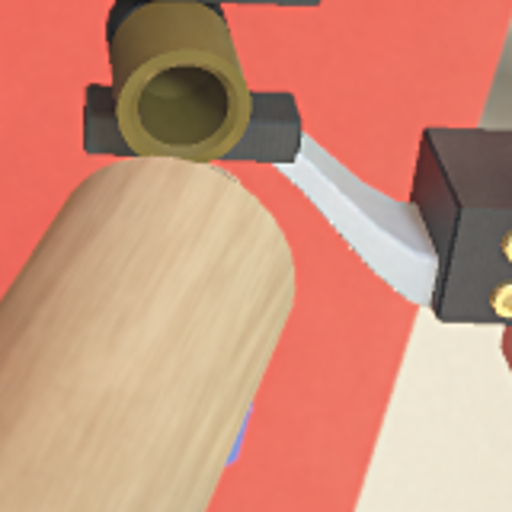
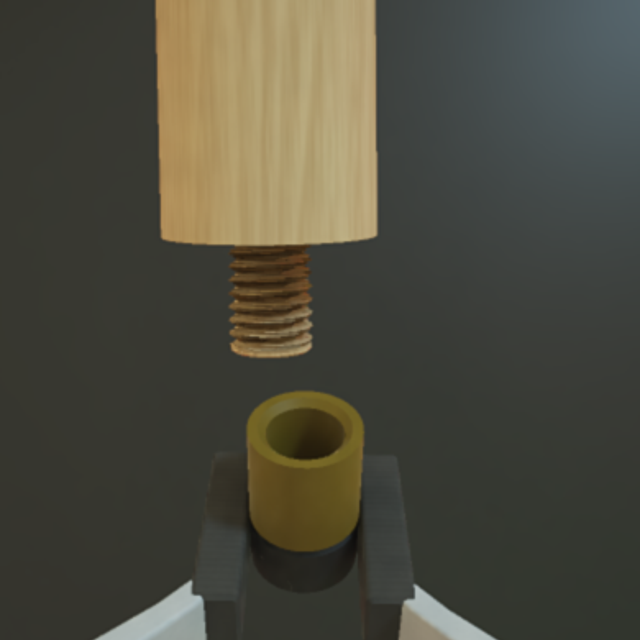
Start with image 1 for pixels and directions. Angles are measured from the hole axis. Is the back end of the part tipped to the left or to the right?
left
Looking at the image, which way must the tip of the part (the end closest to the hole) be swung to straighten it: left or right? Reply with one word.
left
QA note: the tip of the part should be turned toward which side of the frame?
Left
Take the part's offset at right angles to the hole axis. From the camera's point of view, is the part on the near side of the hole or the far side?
The far side.
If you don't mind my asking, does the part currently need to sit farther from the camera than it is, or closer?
closer
